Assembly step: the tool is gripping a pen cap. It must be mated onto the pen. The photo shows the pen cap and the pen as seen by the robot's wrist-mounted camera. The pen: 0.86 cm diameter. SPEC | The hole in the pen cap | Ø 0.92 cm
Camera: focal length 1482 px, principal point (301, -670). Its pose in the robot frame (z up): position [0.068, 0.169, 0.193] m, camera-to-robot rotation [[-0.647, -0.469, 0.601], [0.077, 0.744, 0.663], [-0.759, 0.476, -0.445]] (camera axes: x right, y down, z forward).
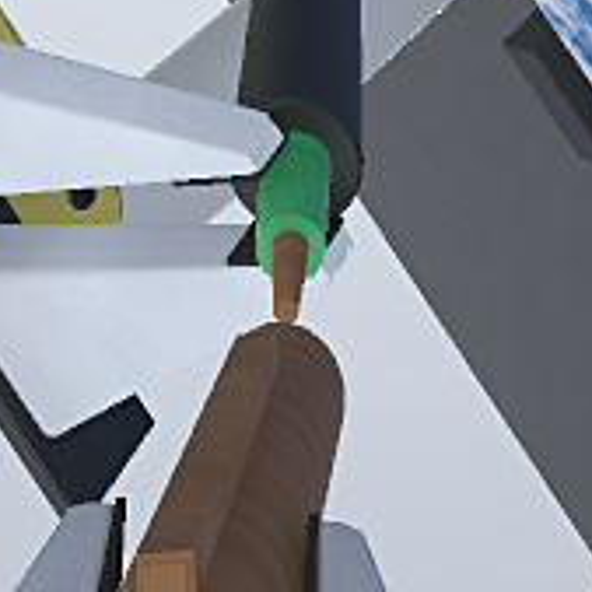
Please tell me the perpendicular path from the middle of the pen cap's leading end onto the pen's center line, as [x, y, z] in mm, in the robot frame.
[0.1, -0.1, 0.0]
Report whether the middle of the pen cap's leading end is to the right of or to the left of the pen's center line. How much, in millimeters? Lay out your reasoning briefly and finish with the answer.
Leading end at (281, 395), pen at (286, 312)
Gap along the axis ≈ 11.6 mm
Pushed straight on, it lands at (286, 313)
Its miss has a component of 1.0 px right
Scale that way ≈ 9.66 px/mm
Offset = 1.0 / 9.66 = 0.1 mm
Answer: Right, 0.1 mm
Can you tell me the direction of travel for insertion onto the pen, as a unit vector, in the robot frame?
[0.59, 0.66, -0.48]
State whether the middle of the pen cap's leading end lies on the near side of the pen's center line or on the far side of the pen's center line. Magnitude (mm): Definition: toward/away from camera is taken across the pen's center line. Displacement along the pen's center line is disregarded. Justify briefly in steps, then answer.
Leading end at (281, 395), pen at (286, 312)
Gap along the axis ≈ 11.6 mm
Pushed straight on, it lands at (286, 313)
Its miss has a component of 0.9 px to the far side
Scale that way ≈ 9.54 px/mm
Offset = 0.9 / 9.54 = 0.1 mm
Answer: Far side, 0.1 mm
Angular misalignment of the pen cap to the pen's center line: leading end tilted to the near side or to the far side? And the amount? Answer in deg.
Far side, 19°
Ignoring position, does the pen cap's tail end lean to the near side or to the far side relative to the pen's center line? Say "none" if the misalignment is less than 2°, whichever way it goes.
Near side
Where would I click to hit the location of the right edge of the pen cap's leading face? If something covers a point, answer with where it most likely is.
(345, 403)
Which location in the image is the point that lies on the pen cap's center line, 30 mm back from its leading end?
(235, 535)
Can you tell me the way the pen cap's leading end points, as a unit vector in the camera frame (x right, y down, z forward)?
[0.11, 0.32, 0.94]
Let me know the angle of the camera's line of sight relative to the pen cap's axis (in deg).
18°
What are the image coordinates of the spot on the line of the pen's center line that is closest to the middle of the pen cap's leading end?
(280, 394)
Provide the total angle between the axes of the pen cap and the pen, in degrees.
20°
